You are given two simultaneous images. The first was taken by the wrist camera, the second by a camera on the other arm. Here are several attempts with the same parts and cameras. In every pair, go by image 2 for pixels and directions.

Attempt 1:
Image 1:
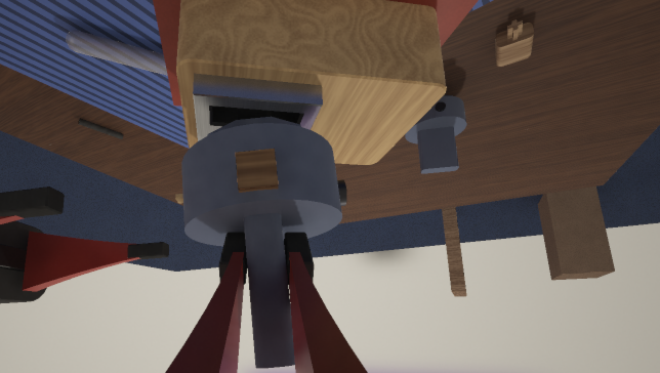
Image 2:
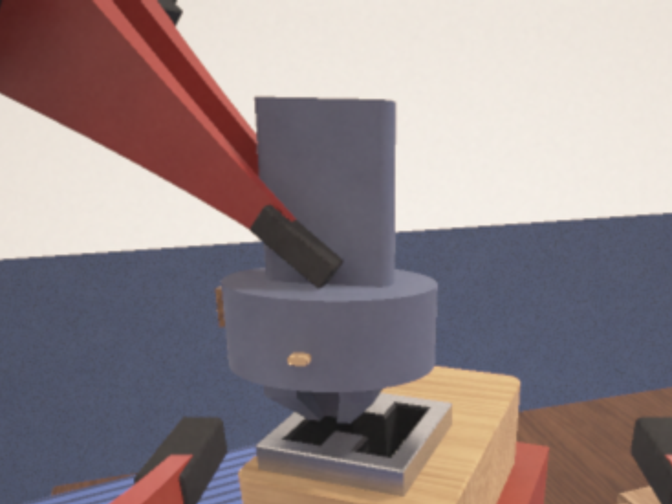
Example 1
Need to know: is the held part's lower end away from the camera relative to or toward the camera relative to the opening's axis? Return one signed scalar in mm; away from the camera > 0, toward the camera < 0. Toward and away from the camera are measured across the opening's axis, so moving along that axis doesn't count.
3

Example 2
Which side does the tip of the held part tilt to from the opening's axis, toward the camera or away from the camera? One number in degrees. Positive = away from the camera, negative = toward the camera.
-4.8

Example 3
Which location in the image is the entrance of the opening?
(359, 422)

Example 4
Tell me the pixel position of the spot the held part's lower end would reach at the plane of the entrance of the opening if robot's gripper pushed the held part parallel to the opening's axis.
(335, 418)

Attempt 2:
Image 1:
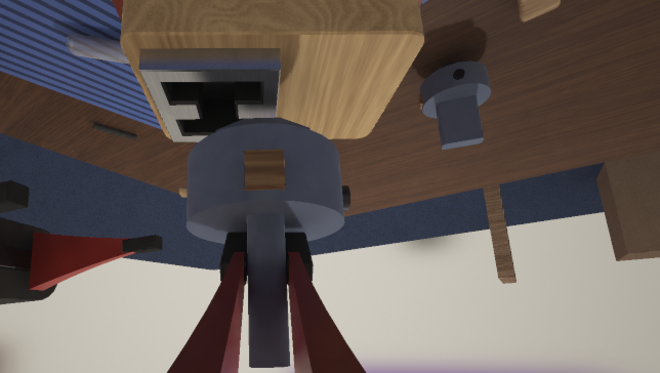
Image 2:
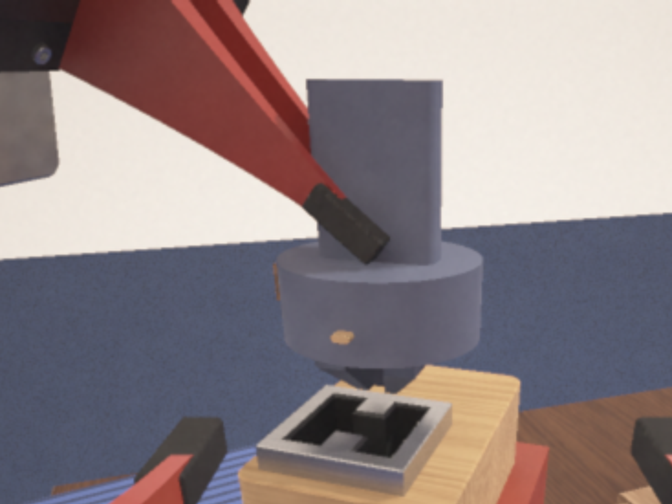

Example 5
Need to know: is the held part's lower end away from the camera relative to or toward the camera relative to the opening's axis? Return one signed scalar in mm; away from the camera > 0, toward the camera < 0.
14

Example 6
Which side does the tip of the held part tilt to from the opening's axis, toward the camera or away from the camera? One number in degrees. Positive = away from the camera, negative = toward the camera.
0.0

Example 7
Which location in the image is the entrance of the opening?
(359, 422)

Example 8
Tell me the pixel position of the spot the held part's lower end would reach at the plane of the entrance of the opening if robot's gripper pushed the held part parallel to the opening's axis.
(384, 400)
